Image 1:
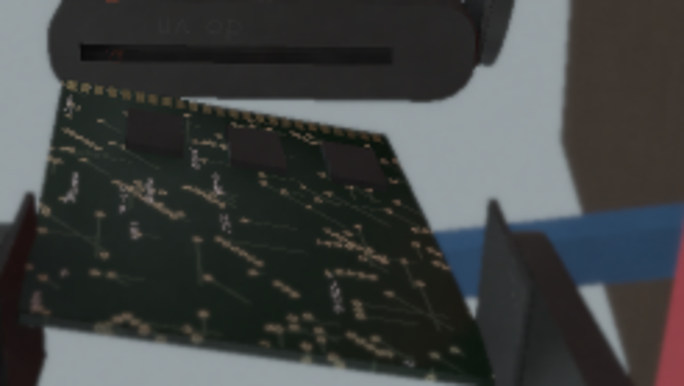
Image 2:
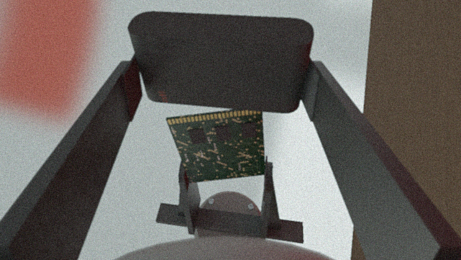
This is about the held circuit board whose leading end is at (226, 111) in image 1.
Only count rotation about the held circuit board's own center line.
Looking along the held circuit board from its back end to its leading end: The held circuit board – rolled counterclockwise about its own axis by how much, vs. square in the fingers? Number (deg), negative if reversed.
-11

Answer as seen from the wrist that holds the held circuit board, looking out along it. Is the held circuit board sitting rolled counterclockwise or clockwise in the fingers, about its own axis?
Clockwise

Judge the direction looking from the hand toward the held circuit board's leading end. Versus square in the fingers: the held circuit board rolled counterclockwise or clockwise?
Clockwise

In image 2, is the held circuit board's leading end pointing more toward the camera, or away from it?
Toward
